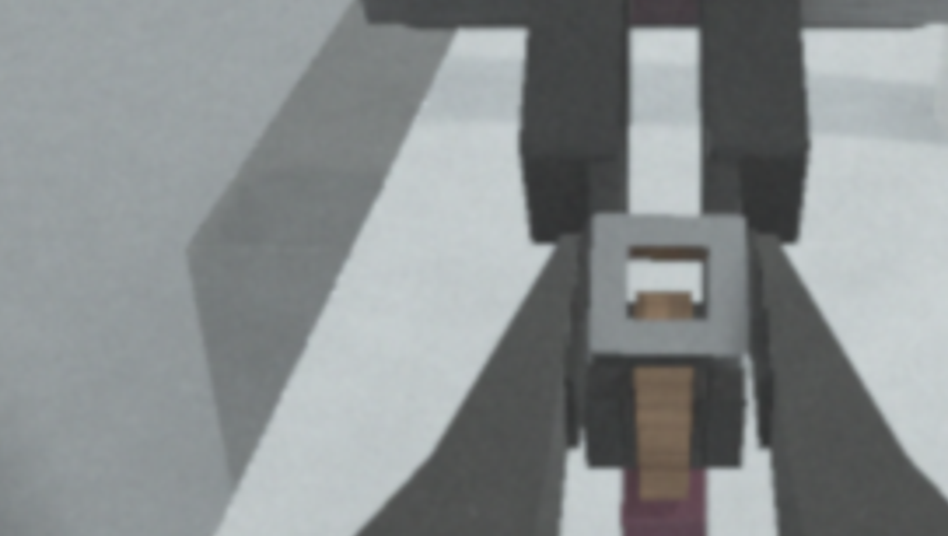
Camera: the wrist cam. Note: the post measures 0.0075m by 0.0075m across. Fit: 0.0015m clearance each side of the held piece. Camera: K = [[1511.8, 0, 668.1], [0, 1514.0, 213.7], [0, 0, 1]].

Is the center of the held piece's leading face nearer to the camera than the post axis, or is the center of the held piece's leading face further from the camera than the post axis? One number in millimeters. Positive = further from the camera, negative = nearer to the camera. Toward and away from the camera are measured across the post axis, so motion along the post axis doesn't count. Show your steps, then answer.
Leading end at (667, 298), post at (663, 312)
Gap along the axis ≈ 0.7 mm
Pushed straight on, it lands at (667, 301)
Its miss has a component of 11.1 px further from the camera
Scale that way ≈ 7.01 px/mm
Offset = 11.1 / 7.01 = 1.6 mm
So: +1.6
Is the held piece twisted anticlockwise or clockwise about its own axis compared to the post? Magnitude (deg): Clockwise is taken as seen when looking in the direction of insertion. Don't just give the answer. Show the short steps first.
Across its leading end, its midline runs from (591, 297) to (744, 300)
Matched to the post, that would run from (591, 297) to (744, 300)
So it's rolled about 0°
So: 0°
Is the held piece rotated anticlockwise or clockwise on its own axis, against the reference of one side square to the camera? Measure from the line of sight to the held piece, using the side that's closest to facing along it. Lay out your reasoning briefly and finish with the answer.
Across its leading end, its midline runs from (591, 297) to (744, 300)
Square to the camera, that would run from (591, 291) to (743, 306)
So it's rolled about 5° anticlockwise
So: anticlockwise
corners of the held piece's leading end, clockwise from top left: (593, 230), (742, 233), (745, 370), (589, 367)
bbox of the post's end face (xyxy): [644, 296, 681, 328]
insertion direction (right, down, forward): [0.00, 0.51, 0.86]
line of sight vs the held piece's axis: 27°
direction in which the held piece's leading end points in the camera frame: [-0.04, 0.50, 0.87]
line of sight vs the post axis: 27°
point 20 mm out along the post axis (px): (662, 233)
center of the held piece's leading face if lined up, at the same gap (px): (663, 309)
